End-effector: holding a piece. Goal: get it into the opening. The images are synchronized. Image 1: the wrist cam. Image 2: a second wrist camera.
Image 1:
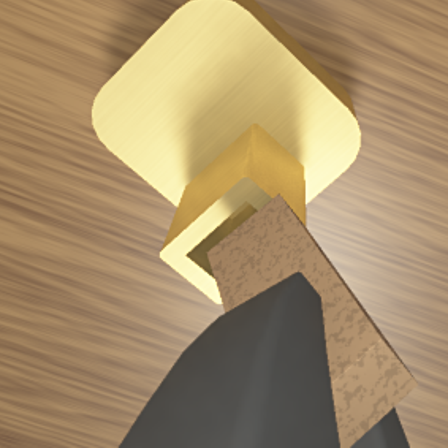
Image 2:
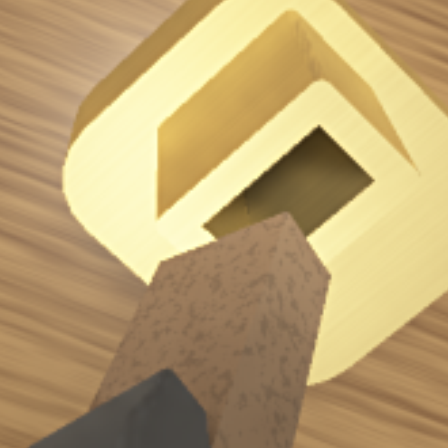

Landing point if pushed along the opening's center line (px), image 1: (258, 222)
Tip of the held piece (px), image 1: (256, 238)
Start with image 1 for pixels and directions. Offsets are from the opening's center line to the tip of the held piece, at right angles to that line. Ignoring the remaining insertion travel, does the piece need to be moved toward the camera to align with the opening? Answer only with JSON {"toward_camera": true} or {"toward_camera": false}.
{"toward_camera": false}
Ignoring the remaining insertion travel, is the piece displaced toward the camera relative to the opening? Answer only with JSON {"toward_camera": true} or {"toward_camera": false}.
{"toward_camera": true}
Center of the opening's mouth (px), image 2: (287, 203)
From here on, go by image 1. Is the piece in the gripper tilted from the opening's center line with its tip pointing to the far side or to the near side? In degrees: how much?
10.1° to the far side
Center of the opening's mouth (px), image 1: (232, 243)
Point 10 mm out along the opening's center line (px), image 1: (227, 272)
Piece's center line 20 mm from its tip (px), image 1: (282, 290)
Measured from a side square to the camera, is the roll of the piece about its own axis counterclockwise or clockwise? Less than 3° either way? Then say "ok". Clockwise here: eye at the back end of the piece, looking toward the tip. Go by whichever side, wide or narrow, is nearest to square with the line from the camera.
Counterclockwise
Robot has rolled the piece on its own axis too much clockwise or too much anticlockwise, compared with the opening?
clockwise
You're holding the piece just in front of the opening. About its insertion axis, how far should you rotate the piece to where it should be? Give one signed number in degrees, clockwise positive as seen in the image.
-10.2°
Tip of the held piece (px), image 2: (243, 267)
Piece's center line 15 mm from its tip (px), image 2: (211, 357)
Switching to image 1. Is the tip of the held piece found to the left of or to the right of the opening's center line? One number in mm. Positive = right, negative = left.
4.9
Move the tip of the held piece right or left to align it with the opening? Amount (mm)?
4.9 mm left
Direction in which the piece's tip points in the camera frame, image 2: [0.30, -0.40, 0.87]
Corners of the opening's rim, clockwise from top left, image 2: (201, 225), (318, 124), (376, 180), (258, 278)
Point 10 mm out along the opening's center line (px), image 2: (298, 246)
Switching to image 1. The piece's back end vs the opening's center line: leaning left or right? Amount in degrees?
15.8° right
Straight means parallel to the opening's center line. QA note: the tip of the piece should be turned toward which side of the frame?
Right
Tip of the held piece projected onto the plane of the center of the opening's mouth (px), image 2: (239, 241)
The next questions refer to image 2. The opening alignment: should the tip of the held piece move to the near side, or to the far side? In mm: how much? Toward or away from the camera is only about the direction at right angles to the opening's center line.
4.0 mm to the near side
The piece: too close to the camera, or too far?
Too far
